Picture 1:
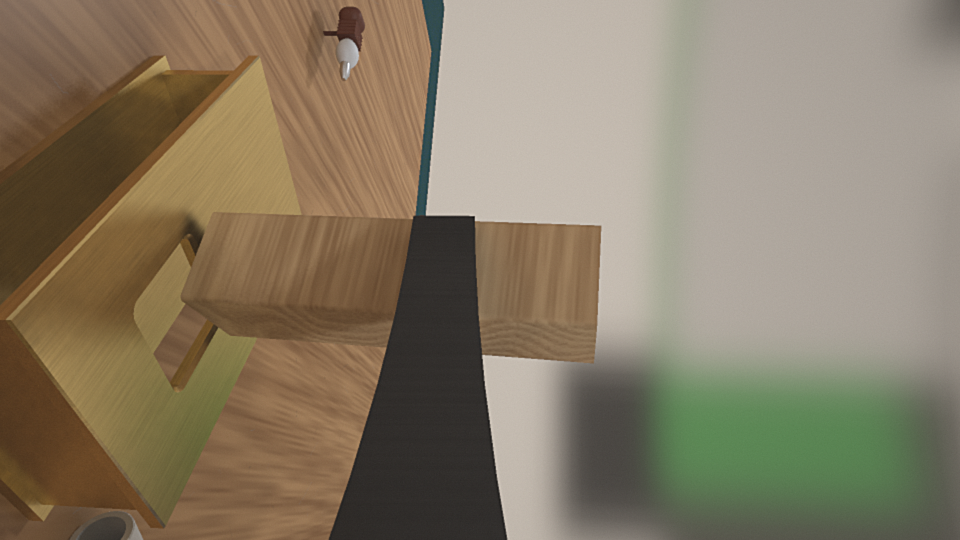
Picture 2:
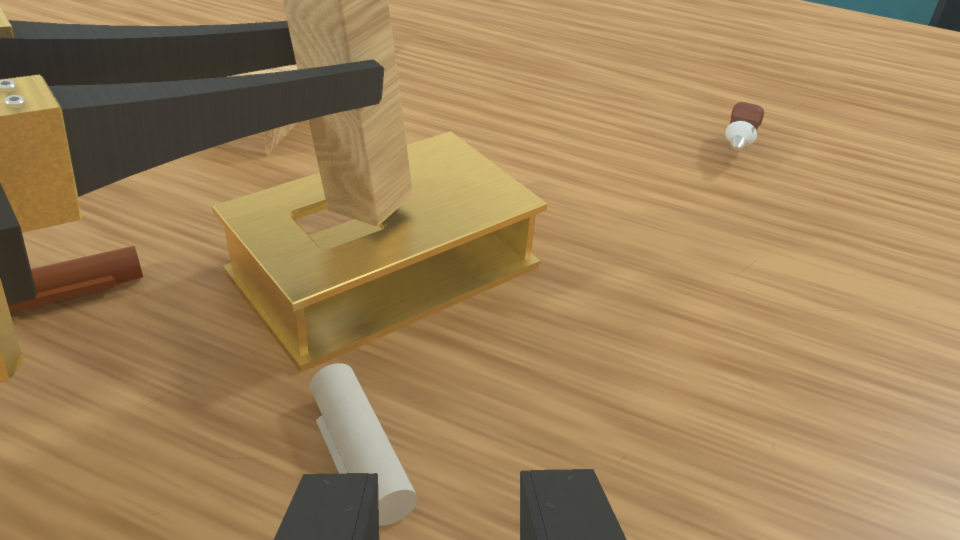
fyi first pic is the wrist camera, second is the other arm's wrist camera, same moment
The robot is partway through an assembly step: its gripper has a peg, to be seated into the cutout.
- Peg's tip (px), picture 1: [223, 275]
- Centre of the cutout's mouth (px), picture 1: [184, 312]
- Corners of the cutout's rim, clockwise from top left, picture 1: [190, 234], [223, 313], [178, 392], [133, 311]
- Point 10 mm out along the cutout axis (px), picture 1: [227, 313]
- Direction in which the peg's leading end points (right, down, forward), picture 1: [-0.98, -0.05, 0.18]
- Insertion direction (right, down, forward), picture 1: [-1.00, -0.03, 0.07]
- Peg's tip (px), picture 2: [370, 201]
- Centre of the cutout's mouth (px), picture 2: [338, 219]
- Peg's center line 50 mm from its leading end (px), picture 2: [348, 74]
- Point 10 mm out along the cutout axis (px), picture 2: [336, 196]
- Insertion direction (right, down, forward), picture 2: [-0.06, 0.77, 0.63]
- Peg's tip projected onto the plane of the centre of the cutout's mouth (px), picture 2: [370, 208]
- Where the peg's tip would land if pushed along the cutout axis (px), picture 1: [210, 275]
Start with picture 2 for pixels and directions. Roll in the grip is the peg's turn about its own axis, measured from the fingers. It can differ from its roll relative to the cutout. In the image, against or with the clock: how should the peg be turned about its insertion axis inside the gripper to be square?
with the clock
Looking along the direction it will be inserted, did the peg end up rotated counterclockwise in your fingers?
Yes
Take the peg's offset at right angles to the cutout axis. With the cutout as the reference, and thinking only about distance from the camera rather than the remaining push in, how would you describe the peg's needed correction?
Closer to the camera
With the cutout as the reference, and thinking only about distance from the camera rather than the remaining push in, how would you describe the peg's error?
Further from the camera than the target
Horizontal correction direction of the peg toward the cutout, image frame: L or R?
L
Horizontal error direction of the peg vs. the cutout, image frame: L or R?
R
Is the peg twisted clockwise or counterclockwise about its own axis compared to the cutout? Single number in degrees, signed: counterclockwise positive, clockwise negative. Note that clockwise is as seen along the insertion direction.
23
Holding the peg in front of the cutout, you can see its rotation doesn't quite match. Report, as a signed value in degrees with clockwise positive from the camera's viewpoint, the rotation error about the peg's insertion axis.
-23 degrees
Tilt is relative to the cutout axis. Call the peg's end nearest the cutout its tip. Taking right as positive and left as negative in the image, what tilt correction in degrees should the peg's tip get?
-7°
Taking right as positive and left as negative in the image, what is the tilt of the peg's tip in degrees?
7°
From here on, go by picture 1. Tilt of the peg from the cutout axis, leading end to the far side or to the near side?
Far side
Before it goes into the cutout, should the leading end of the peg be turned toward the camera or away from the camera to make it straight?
toward
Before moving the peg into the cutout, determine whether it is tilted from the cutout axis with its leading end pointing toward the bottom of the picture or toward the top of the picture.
Up
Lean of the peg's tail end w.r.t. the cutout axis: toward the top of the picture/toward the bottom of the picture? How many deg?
Down, 2 deg
